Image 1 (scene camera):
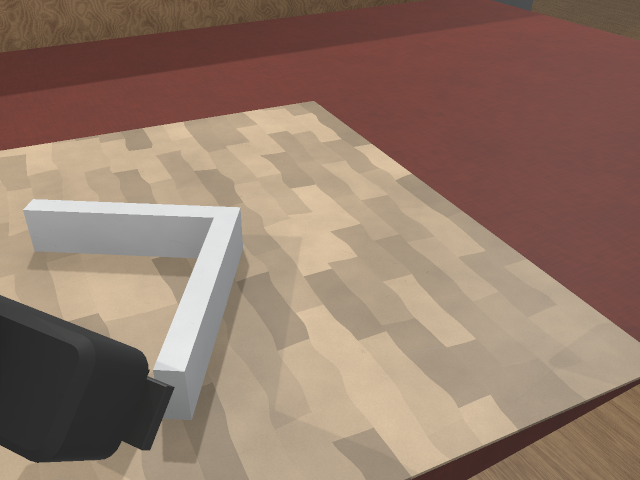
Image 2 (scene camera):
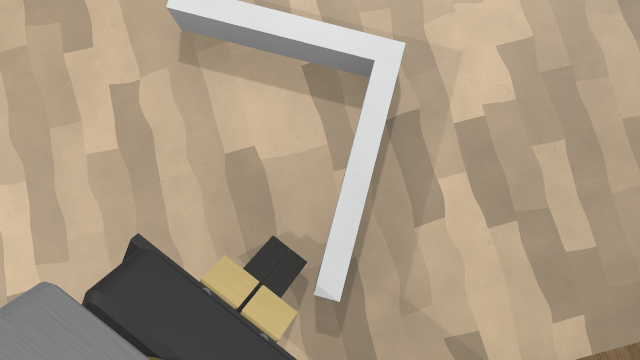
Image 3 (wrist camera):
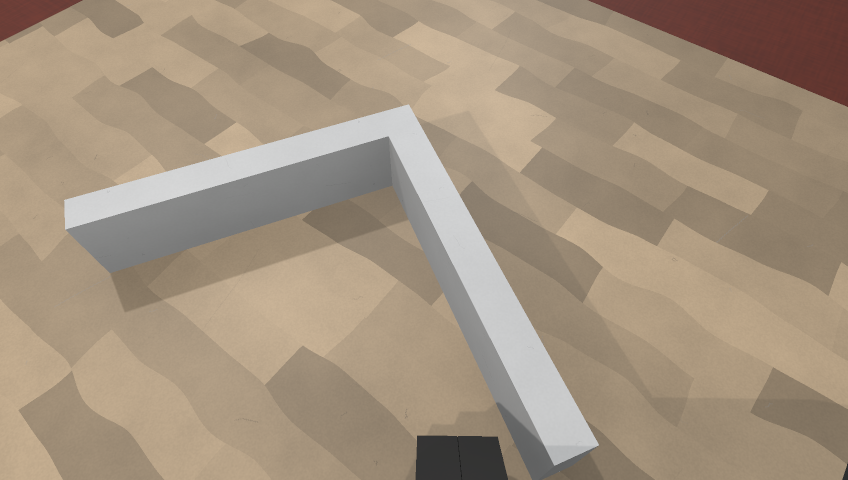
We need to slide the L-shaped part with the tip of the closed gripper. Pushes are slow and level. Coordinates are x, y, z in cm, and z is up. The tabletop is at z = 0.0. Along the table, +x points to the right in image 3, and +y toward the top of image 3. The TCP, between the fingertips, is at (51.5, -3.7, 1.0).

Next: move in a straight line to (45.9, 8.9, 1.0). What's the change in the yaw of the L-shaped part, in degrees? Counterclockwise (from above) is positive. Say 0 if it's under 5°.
0

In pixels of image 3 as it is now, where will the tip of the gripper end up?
(321, 156)

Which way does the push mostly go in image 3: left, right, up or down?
up

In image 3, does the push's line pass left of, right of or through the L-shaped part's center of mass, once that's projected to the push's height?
Through it
